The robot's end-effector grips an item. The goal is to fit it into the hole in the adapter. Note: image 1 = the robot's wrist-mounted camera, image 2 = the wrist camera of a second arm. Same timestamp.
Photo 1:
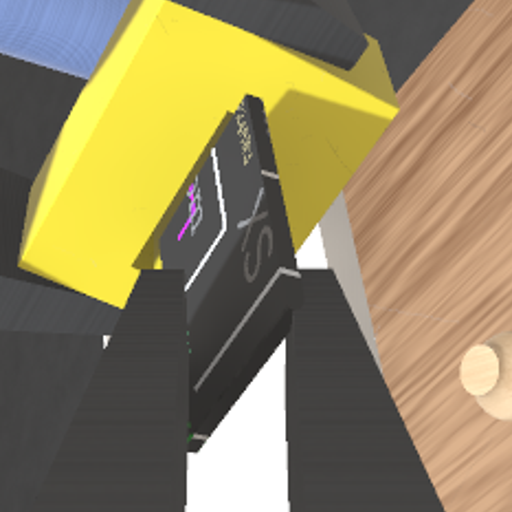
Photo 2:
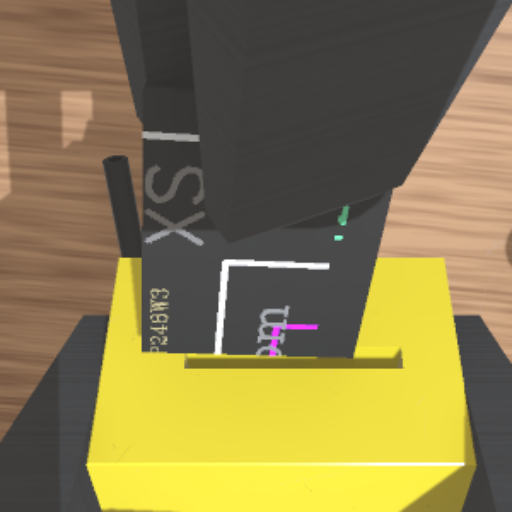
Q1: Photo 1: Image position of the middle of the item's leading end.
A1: [207, 172]

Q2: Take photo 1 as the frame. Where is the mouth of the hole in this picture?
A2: [188, 197]

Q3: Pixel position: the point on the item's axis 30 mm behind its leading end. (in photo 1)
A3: [237, 370]

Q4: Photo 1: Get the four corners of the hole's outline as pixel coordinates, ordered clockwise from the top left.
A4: [227, 110], [251, 122], [153, 276], [130, 266]

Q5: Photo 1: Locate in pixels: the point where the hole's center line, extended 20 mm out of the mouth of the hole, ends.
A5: [191, 299]

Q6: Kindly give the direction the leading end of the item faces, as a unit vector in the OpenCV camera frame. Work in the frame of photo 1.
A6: [-0.11, -0.74, 0.67]

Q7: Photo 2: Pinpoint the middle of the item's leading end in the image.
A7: [248, 349]

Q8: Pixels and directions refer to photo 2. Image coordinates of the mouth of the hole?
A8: [293, 357]

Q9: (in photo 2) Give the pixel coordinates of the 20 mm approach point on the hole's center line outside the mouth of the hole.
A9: [295, 232]

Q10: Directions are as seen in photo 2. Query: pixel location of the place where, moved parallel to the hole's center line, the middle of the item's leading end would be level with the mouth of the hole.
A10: [248, 359]

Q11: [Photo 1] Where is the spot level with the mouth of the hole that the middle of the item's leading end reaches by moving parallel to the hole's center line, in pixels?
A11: [207, 164]

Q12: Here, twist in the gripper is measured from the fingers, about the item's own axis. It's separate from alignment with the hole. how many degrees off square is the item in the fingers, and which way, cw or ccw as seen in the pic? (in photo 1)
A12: 27° cw

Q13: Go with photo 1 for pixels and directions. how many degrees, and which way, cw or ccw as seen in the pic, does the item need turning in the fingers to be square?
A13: 27° ccw

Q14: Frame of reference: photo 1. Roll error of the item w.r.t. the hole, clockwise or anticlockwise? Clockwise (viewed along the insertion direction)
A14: Anticlockwise

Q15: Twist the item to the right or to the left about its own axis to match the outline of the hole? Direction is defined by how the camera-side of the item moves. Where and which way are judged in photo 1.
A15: Right

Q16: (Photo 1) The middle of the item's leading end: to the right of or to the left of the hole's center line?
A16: Right

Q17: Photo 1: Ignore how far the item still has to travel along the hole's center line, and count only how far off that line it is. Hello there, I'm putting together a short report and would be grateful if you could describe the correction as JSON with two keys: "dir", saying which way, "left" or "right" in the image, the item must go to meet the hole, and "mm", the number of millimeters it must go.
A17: {"dir": "left", "mm": 2.4}

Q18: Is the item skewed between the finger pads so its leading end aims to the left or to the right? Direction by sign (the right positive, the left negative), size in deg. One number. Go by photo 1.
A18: -7

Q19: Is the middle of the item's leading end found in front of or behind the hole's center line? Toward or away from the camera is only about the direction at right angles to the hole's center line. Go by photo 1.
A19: In front

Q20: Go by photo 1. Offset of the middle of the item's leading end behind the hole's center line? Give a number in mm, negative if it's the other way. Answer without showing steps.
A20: -4.5

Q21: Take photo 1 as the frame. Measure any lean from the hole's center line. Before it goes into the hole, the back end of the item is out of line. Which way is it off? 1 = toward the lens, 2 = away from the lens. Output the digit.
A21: 2

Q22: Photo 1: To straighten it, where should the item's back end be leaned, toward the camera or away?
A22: It should be leaned toward the camera.

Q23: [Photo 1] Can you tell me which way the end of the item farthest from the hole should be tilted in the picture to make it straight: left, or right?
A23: Left

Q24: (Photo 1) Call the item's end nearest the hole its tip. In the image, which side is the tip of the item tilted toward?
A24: Left
